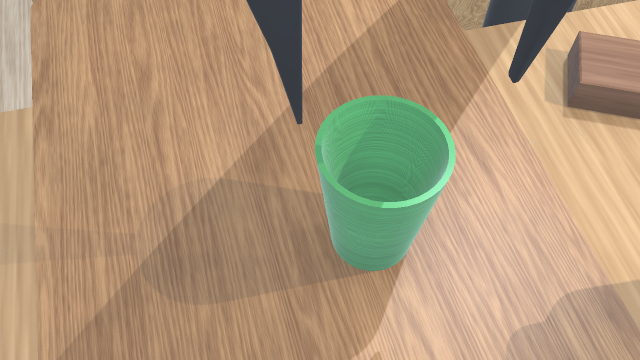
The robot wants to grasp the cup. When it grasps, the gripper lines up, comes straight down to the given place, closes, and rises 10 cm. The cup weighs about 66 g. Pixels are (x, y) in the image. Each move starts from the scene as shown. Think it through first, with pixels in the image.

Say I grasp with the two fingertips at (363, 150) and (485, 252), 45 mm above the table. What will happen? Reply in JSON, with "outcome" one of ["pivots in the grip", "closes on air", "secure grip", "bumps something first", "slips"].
Way in: a finger hits the cup at (366, 99).
Answer: {"outcome": "bumps something first"}

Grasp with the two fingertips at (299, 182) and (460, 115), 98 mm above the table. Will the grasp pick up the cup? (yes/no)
Way in: clear.
Between the pads: nothing. They close 2 mm short of it.
Answer: no
